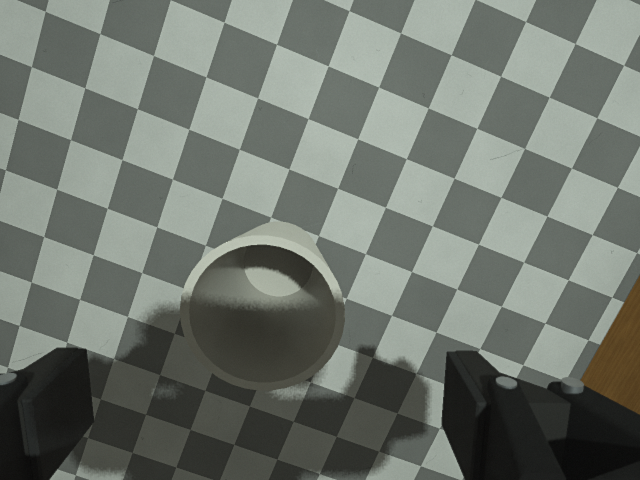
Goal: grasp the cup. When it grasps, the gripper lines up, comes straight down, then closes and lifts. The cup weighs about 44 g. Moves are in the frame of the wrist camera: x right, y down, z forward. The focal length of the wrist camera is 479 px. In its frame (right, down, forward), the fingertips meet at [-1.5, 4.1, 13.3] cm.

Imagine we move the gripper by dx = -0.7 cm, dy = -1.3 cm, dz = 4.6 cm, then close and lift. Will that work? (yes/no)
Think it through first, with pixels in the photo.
Open fingertips: [130, 314] and [393, 316]
Their height above the table: 8.2 cm
Way in: clear.
Between the pads: nothing. They close 0.4 cm short of it.
Answer: no

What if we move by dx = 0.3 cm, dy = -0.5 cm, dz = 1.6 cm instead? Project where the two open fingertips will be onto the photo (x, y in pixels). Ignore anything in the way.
[124, 355] and [440, 357]

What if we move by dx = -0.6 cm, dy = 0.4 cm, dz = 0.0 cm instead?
[71, 398] and [423, 400]

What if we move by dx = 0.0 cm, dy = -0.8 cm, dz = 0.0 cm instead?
[91, 356] and [443, 359]

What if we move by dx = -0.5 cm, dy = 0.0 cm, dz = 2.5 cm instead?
[111, 362] and [408, 364]

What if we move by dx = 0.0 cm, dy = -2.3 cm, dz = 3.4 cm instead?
[137, 290] and [418, 292]

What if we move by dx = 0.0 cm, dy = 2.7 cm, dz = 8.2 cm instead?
[178, 389] and [396, 390]

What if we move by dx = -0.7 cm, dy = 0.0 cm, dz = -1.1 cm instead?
[42, 398] and [425, 401]
